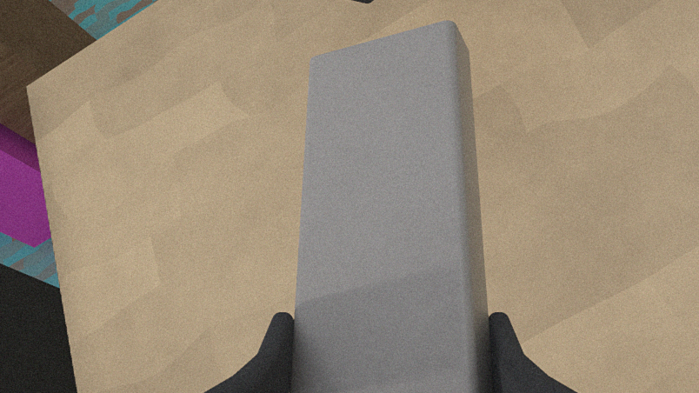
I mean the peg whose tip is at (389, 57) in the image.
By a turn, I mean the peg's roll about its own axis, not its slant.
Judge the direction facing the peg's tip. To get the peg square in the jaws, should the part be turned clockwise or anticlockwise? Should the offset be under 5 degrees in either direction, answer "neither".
anticlockwise
